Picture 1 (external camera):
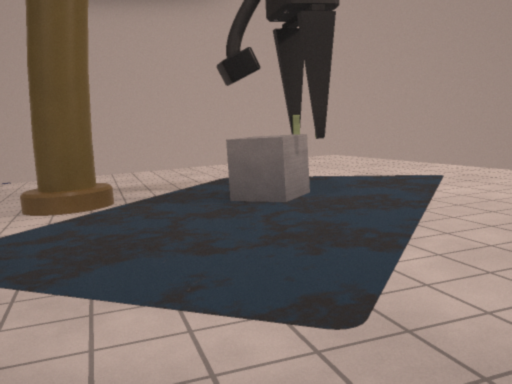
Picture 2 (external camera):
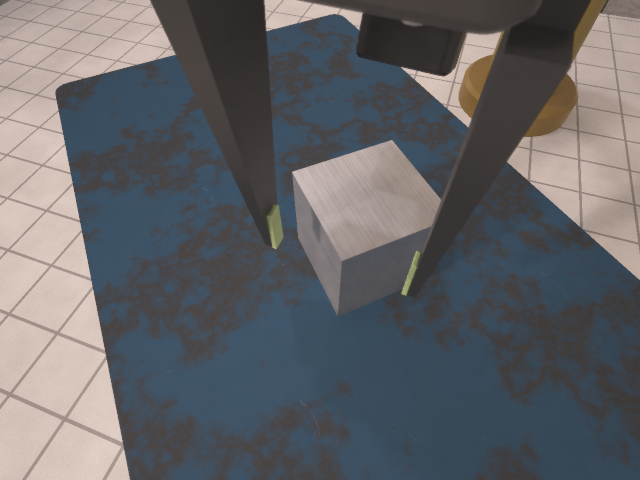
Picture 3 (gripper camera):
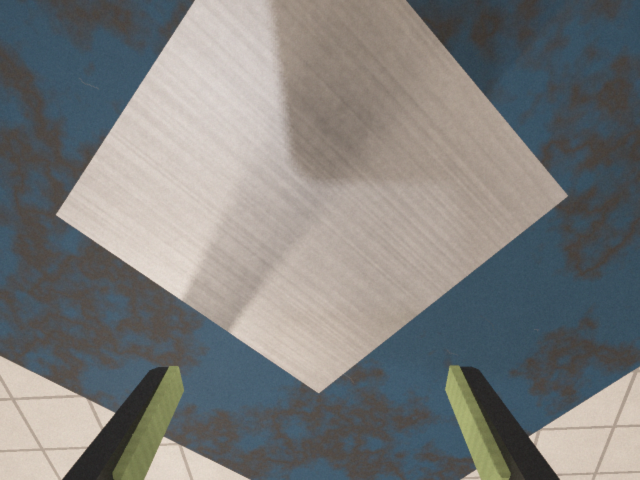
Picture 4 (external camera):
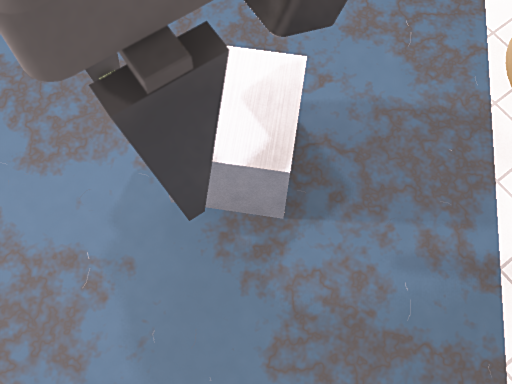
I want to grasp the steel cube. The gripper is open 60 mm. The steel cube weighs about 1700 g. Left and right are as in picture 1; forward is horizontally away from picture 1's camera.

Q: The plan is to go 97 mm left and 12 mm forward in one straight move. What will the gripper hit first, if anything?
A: The steel cube
